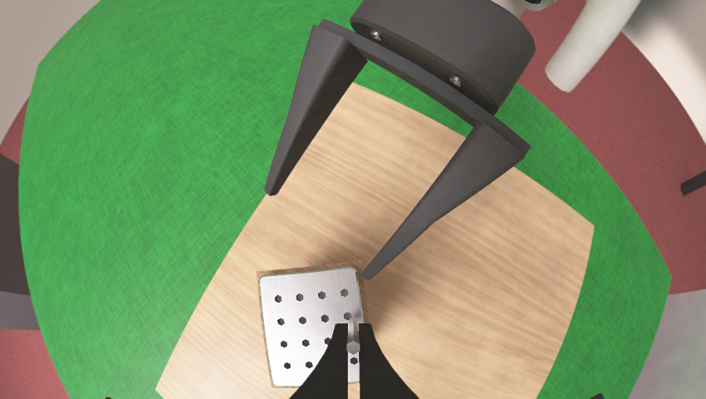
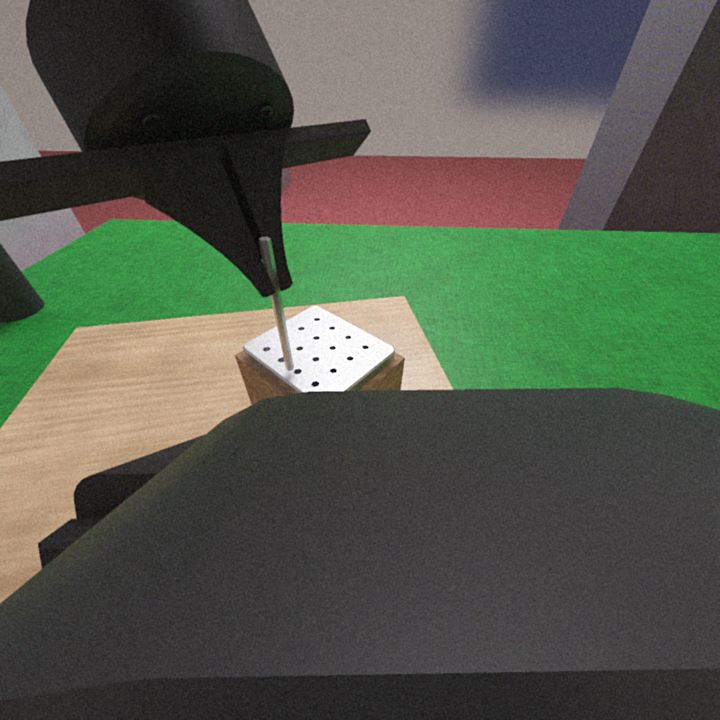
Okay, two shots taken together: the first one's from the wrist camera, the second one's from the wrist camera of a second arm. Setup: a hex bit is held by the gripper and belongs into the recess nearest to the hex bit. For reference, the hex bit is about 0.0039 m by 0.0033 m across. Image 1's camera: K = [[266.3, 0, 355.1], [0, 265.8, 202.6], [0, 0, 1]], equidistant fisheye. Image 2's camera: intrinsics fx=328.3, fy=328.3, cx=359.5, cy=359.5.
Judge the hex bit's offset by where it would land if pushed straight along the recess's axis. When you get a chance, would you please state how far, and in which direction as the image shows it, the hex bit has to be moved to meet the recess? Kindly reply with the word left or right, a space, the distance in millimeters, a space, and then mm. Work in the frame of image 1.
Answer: left 2.7 mm

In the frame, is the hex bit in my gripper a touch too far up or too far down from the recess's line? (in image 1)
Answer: down

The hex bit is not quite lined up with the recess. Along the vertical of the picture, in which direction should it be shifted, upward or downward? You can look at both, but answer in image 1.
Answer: Upward

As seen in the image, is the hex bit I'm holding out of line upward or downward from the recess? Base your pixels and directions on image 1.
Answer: downward
